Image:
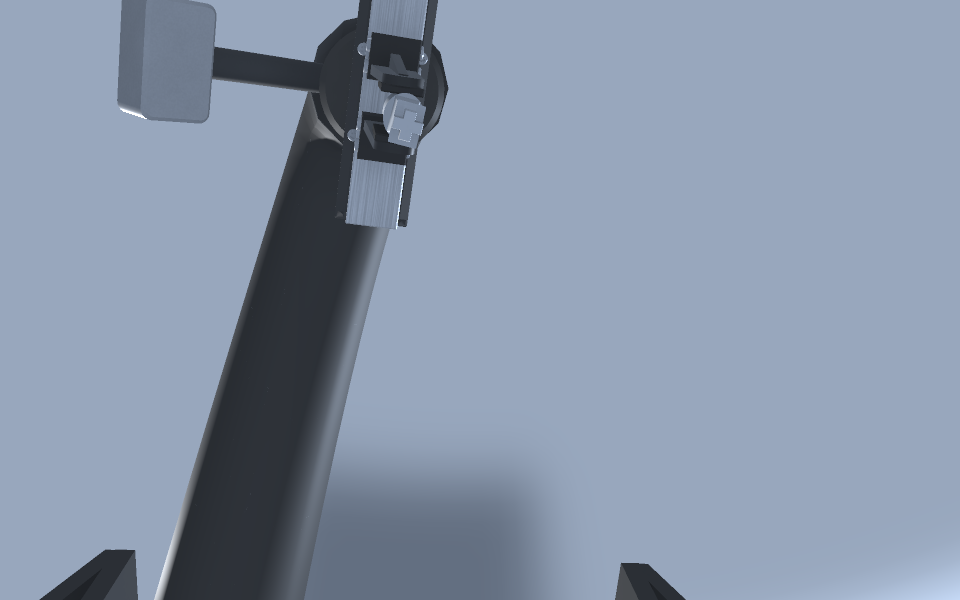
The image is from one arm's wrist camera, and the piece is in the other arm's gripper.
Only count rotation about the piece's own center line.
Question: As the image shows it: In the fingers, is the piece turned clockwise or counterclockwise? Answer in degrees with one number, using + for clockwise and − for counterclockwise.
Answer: +6
